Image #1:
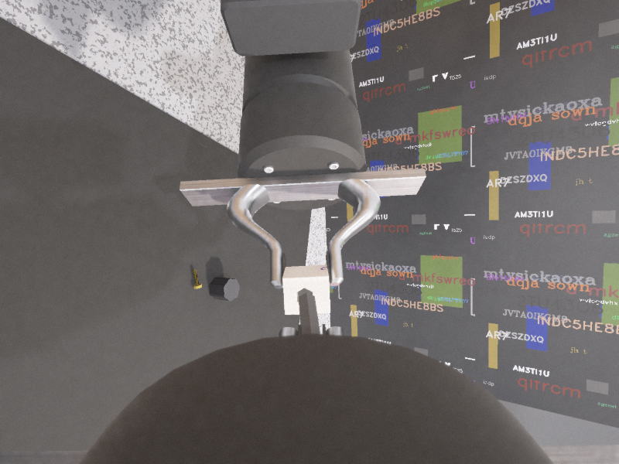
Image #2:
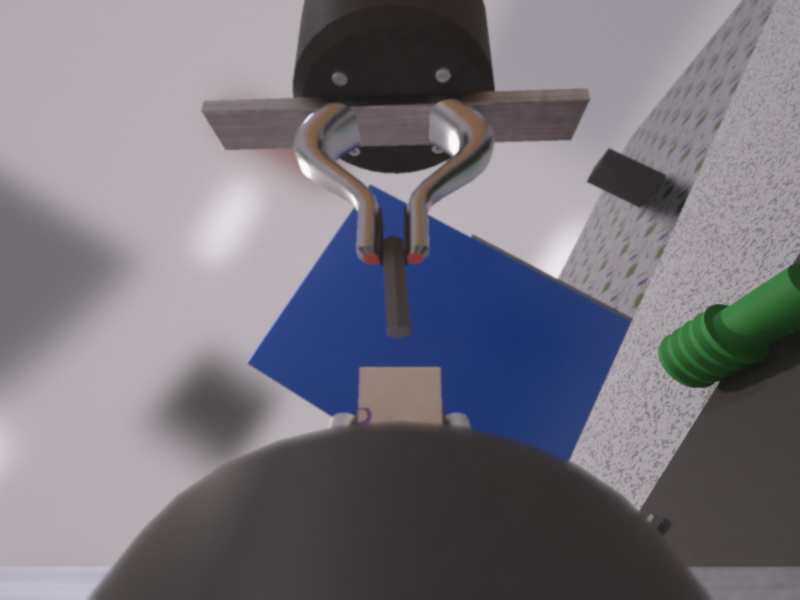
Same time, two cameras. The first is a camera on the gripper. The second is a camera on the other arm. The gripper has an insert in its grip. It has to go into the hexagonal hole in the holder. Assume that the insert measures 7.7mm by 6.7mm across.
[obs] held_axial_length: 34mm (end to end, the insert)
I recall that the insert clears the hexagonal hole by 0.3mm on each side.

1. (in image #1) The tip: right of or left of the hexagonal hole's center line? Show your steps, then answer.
Tip at (306, 299), hexagonal hole at (304, 296)
Gap along the axis ≈ 11.2 mm
Pushed straight in, it lands at (306, 290)
Its miss has a component of 2.2 px right
Scale that way ≈ 2.2 px/mm
Offset = 2.2 / 2.2 = 1.0 mm
=> Right
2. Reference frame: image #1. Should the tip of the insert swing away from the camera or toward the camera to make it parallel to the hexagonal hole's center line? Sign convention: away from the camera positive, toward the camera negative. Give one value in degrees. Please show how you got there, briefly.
Tip at (306, 299)
20 mm back along its center line: (310, 331)
If it were straight, that would be at (306, 321)
The difference has a component of 11.3 px away from the camera
At about 2.6 px/mm, that's 11.3 / 2.6 = 4.3 mm
Its tail end leans asin(4.3 / 20) = 12° that way, so its tip points toward the camera
=> 12
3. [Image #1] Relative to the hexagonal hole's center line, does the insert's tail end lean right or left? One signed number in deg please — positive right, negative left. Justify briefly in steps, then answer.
Tip at (306, 299)
20 mm back along its center line: (310, 331)
If it were straight, that would be at (306, 321)
The difference has a component of 4.5 px right
At about 2.78 px/mm, that's 4.5 / 2.78 = 1.6 mm
Its tail end leans asin(1.6 / 20) = 5° that way, so its tip points left
=> 5
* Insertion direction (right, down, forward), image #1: [0.00, -0.17, 0.99]
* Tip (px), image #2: (398, 332)
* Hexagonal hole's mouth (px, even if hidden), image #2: (403, 373)
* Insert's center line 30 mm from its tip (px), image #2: (393, 250)
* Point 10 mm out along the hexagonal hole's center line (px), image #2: (403, 339)
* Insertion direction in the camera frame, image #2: [0.00, 0.94, -0.35]
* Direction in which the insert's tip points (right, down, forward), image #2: [0.06, 0.84, -0.55]
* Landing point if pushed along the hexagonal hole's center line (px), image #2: (398, 371)
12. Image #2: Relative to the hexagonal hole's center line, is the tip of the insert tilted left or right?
Right
